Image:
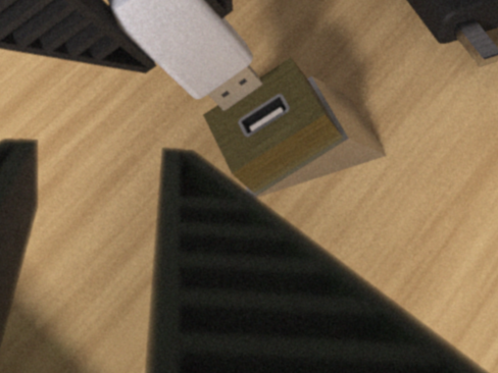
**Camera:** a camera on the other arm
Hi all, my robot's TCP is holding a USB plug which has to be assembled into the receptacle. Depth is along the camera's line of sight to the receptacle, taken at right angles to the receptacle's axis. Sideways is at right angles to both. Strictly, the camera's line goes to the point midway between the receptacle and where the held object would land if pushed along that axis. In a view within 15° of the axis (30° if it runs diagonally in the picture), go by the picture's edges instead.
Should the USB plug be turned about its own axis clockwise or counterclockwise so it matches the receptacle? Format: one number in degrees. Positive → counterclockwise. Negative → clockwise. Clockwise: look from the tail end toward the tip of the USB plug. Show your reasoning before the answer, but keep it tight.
Across its tip, its midline runs from [221, 105] to [259, 78]
Matched to the receptacle, that would run from [220, 104] to [259, 78]
So it's rolled about 2° counterclockwise
So: -2

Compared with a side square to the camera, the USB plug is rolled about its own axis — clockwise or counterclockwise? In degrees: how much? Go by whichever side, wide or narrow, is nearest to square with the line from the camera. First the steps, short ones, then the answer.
Across its tip, its midline runs from [221, 105] to [259, 78]
Square to the camera, that would run from [223, 108] to [257, 75]
So it's rolled about 11° clockwise
So: Clockwise, 11 degrees

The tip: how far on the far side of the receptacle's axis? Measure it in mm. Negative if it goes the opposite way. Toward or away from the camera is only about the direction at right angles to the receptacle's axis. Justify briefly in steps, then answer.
Tip at [240, 91], receptacle at [263, 115]
Gap along the axis ≈ 10.0 mm
Pushed straight in, it lands at [255, 108]
Its miss has a component of 10.2 px away from the camera
Scale that way ≈ 3.11 px/mm
Offset = 10.2 / 3.11 = 3.3 mm
So: 3.3
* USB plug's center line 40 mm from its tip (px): [163, 10]
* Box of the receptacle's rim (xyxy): [240, 96, 287, 134]
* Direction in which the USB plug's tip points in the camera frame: [0.45, 0.39, 0.81]
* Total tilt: 1 degree
